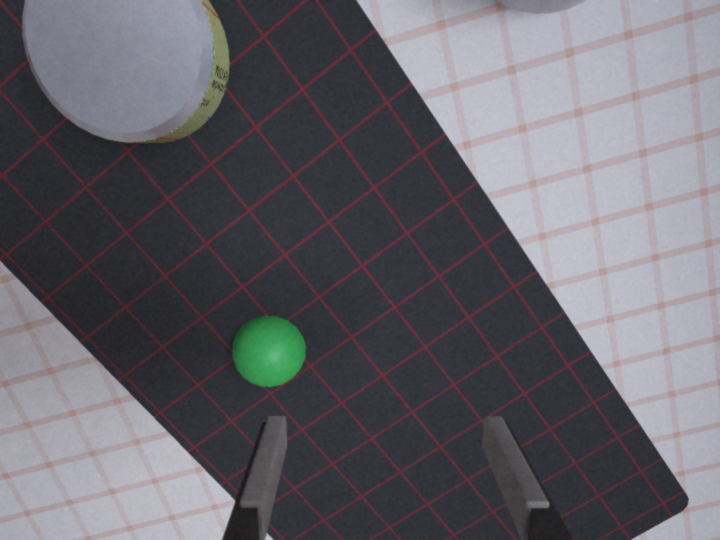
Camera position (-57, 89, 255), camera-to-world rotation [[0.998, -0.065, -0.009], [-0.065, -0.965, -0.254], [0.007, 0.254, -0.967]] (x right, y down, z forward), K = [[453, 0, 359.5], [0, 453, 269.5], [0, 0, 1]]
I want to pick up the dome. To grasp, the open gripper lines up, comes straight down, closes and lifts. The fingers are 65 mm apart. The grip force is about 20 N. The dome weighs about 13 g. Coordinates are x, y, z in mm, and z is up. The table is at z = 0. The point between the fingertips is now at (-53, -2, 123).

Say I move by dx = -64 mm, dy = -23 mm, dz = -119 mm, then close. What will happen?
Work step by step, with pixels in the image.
Open fingertips: (214, 352) and (323, 353)
Their height above the table: 5 mm
Way in: clear.
The fingers overlap it by 17 mm from their tips.
Width at the pads: 42 mm
Once gripped, the pads press on it about 15° from head-on.
Weight: about 13 g
Center of mass: (267, 355), 0 mm horizontally from the middle of where it's gripped
The pads can hold that.
Answer: It's held firmly, and lifts cleanly.

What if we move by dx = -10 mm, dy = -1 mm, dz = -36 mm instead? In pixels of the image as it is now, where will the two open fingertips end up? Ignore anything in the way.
(276, 383) and (435, 383)

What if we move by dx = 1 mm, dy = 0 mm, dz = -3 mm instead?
(291, 425) and (484, 426)
